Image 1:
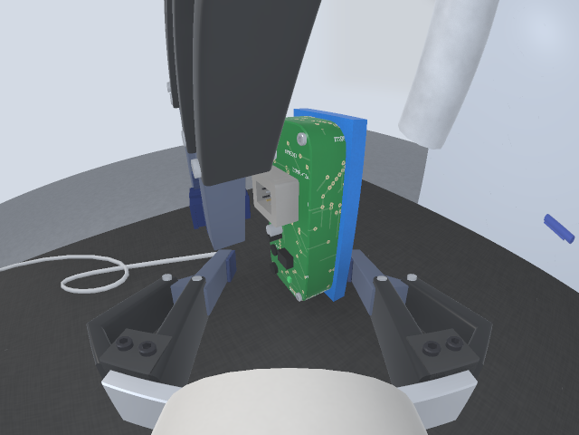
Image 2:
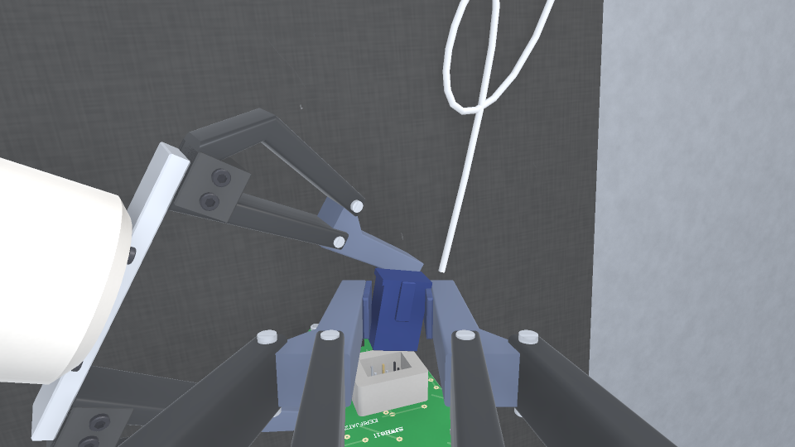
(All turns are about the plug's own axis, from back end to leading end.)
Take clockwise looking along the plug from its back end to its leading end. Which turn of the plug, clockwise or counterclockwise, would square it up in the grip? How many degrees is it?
16° clockwise
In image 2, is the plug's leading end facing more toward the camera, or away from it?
Away
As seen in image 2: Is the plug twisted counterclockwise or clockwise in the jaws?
Counterclockwise
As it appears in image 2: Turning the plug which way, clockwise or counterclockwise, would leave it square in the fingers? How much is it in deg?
16° clockwise
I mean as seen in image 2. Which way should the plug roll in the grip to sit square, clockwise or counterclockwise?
Clockwise
